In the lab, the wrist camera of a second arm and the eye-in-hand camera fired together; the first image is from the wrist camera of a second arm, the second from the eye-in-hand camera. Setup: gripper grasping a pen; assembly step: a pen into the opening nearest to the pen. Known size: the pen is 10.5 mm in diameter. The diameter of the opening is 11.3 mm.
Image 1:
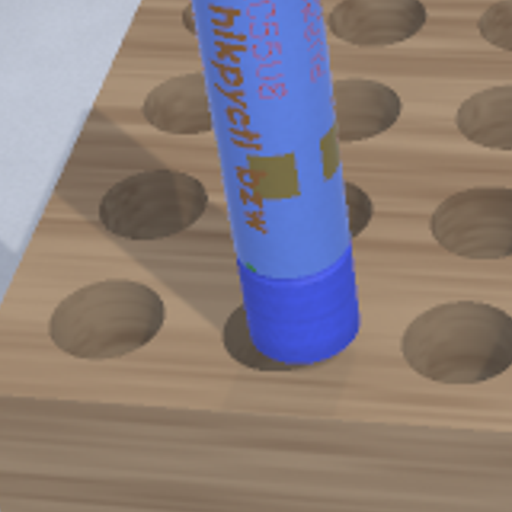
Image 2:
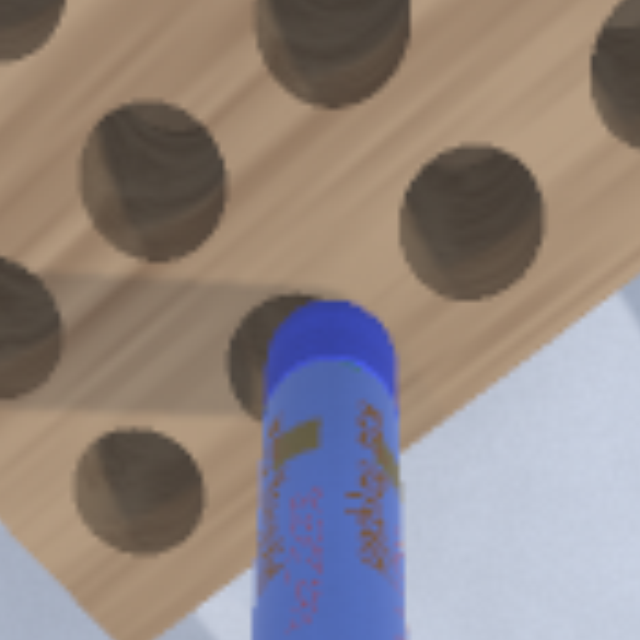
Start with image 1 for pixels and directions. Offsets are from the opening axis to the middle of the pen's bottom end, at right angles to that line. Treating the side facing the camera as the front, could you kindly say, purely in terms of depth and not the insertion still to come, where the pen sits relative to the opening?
In front of it
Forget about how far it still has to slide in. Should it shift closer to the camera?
No
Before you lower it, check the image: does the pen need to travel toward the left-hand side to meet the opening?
Yes
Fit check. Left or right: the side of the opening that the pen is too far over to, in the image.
Right
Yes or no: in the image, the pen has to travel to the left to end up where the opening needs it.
Yes
